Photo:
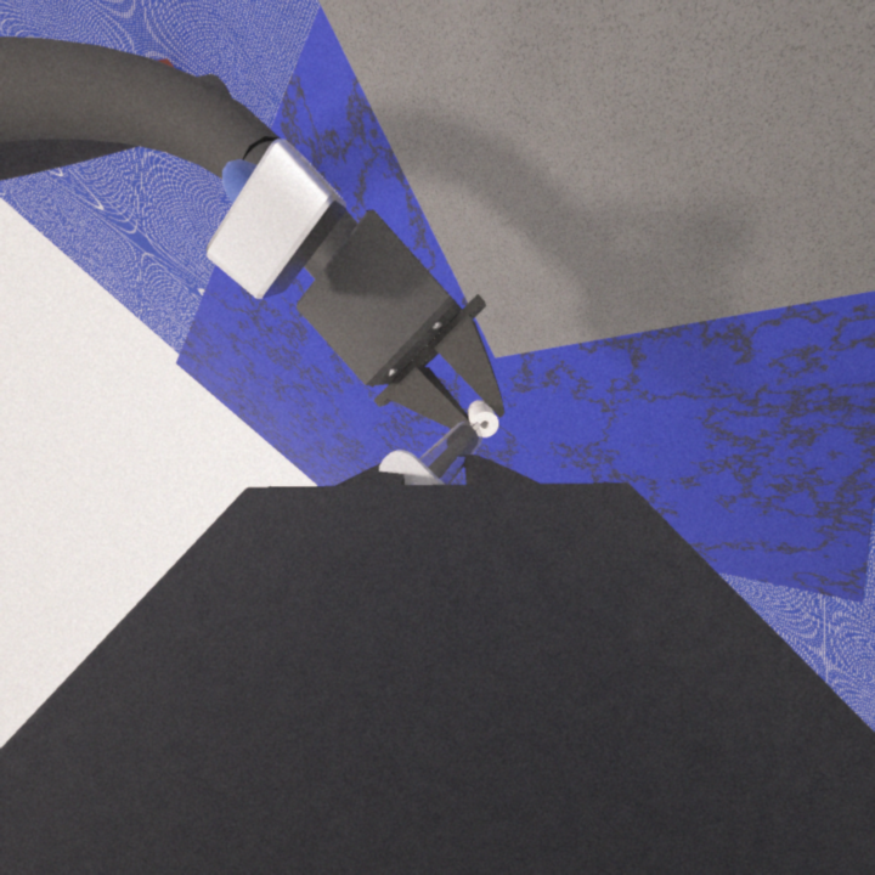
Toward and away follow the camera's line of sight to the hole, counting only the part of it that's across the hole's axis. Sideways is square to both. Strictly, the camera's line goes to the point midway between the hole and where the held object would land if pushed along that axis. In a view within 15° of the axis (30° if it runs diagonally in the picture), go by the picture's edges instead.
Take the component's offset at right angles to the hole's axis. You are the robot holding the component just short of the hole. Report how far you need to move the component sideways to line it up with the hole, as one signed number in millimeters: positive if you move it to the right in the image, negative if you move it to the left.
+3.5 mm
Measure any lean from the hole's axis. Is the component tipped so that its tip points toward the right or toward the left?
Its tip points toward the right.
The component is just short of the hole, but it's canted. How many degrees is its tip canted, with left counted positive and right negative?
-18°
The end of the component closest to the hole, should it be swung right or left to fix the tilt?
It should be swung left.
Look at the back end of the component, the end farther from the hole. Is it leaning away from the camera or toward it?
Toward it
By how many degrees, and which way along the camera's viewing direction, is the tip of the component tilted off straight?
11° away from the camera
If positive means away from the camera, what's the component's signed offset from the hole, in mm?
-6.7 mm
